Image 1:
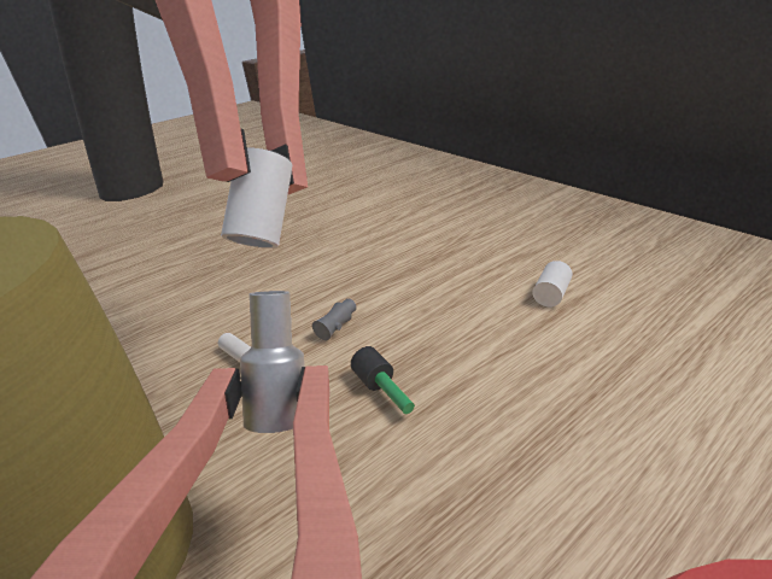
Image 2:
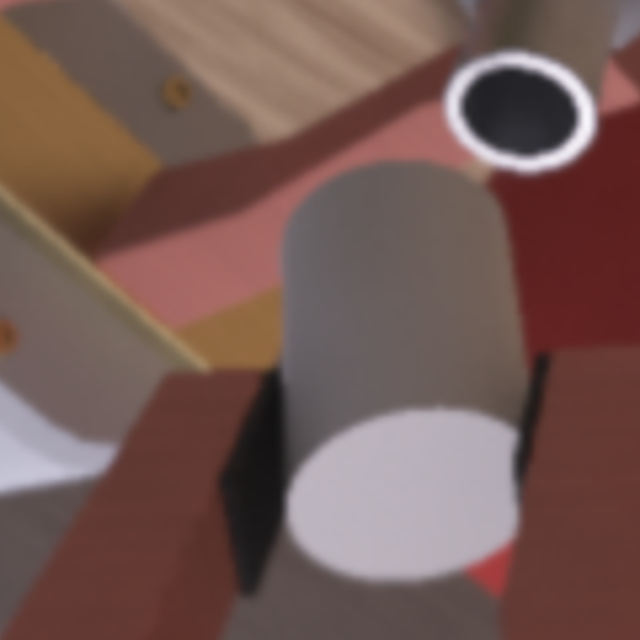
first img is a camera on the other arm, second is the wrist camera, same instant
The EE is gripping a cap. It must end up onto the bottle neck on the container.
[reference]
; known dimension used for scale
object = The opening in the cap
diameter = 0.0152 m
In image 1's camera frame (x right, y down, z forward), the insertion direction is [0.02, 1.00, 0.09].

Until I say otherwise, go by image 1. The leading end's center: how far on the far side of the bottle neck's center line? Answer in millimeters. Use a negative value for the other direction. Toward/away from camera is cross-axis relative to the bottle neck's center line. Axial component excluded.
-5.4
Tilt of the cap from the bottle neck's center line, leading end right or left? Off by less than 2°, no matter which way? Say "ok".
Left
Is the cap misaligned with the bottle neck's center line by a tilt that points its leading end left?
Yes
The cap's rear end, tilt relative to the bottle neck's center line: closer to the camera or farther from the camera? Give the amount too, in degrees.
Farther, 10°
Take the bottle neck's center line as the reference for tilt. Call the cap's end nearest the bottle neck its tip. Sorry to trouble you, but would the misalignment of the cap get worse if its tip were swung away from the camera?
No
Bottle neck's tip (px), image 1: (269, 292)
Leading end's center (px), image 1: (250, 241)
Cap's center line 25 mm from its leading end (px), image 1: (262, 170)
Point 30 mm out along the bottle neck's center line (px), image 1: (266, 206)
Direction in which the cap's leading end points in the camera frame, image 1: [-0.14, 0.98, -0.13]
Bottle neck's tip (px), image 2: (520, 112)
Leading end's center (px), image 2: (394, 239)
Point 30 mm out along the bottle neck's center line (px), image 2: (459, 342)
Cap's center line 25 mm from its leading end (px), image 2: (413, 457)
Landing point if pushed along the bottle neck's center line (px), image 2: (435, 110)
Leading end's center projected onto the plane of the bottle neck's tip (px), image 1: (252, 294)
